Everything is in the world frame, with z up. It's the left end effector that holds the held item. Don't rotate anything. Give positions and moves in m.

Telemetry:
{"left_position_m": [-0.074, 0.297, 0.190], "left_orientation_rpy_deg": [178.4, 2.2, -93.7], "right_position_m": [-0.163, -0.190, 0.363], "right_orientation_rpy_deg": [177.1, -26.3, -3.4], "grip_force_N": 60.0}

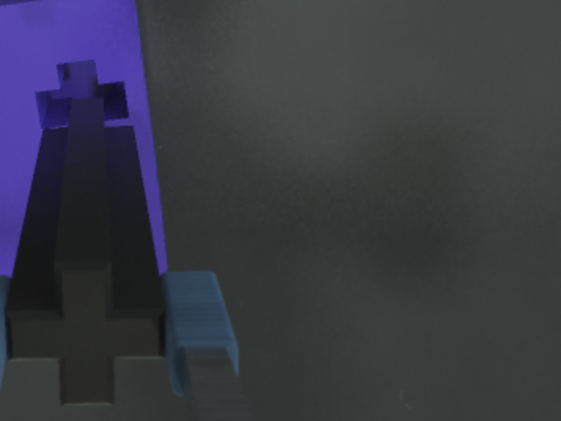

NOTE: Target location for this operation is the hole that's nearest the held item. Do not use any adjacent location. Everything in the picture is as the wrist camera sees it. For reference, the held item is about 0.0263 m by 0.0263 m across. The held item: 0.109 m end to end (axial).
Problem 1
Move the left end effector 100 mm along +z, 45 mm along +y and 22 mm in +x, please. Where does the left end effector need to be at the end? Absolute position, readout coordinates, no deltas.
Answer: [-0.052, 0.342, 0.290]
